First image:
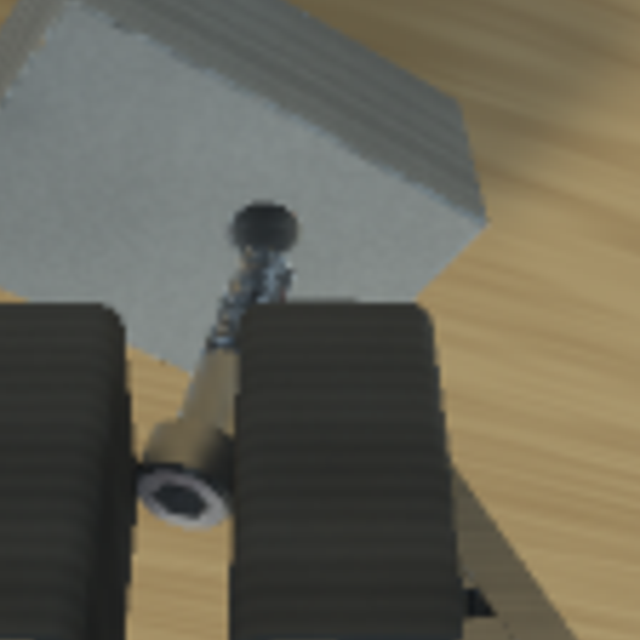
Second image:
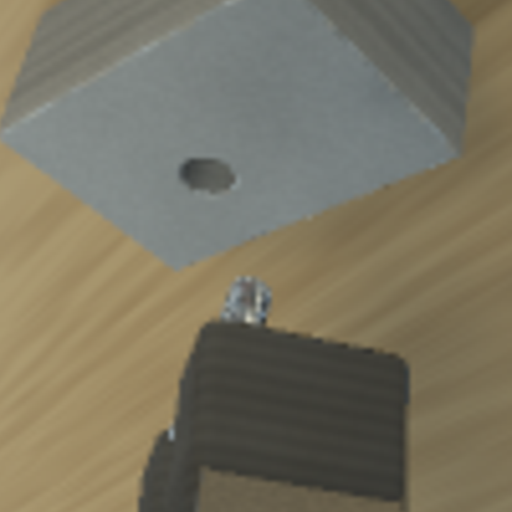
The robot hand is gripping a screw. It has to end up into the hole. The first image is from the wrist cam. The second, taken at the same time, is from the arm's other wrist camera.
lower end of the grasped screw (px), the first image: [265, 267]
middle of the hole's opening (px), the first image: [264, 232]
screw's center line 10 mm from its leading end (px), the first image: [224, 379]
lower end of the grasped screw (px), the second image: [250, 293]
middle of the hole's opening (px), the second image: [207, 177]
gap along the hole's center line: 11.6 mm
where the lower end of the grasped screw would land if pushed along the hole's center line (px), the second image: [270, 193]
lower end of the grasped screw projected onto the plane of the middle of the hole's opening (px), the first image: [260, 166]

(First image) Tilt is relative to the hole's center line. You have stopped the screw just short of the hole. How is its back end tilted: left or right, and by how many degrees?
Left, 17°

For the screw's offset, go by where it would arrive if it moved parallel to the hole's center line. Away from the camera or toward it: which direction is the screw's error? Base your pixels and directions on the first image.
Toward the camera.

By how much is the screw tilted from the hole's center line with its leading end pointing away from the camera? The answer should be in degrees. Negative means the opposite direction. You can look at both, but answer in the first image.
-6

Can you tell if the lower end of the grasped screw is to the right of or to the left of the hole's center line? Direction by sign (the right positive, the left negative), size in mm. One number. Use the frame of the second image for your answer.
6.1
